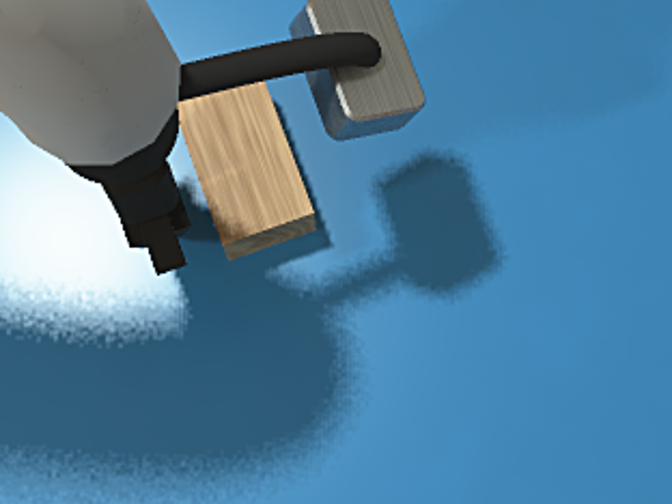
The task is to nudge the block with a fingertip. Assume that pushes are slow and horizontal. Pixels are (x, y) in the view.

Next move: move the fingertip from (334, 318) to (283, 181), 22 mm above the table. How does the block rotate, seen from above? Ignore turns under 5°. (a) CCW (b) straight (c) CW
a
